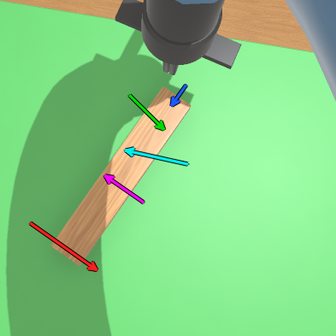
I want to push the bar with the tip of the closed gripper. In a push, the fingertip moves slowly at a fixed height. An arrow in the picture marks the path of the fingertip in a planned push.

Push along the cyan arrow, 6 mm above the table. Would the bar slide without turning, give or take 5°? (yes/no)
no
